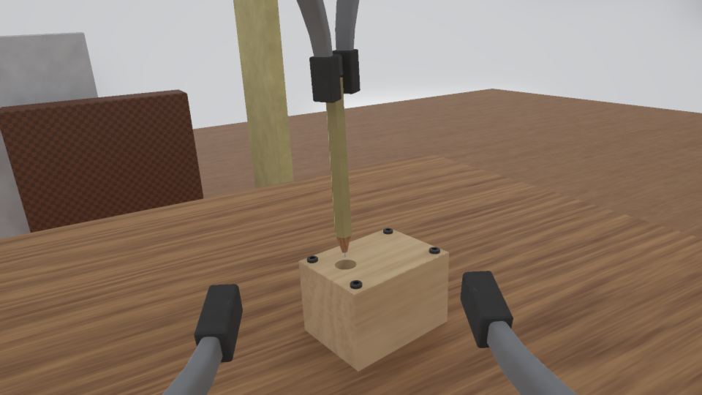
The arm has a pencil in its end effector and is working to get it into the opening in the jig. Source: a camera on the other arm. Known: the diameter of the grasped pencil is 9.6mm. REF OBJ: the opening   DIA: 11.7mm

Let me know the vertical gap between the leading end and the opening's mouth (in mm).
2.1 mm

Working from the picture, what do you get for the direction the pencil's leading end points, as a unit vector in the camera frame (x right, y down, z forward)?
[0.06, 0.94, 0.34]

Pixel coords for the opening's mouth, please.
(345, 264)

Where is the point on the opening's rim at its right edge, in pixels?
(356, 263)

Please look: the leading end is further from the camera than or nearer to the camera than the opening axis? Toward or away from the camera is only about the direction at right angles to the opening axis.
further

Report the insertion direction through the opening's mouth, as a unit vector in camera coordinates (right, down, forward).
[0.05, 0.94, 0.35]

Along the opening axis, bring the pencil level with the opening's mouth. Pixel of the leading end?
(345, 260)

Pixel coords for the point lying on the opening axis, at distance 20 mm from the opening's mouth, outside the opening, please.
(343, 229)

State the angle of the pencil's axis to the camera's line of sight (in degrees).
64 degrees

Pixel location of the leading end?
(345, 257)

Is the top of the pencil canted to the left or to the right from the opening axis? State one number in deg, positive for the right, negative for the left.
-1

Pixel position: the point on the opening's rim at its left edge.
(334, 265)
